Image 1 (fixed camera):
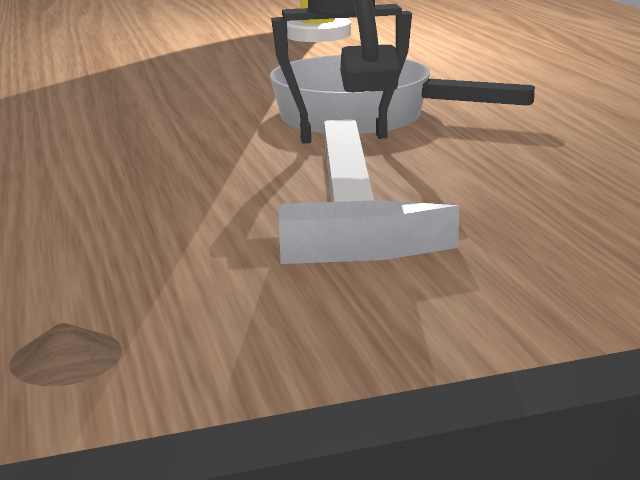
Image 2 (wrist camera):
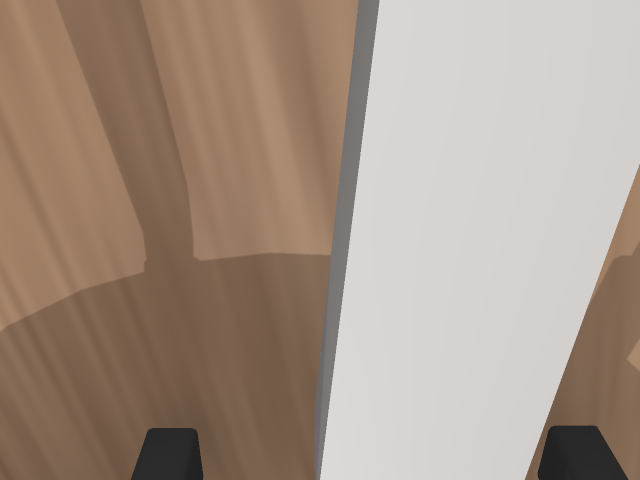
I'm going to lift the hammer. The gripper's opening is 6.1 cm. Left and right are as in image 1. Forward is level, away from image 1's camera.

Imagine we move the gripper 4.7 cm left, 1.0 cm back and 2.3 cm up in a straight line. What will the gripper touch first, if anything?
The hammer
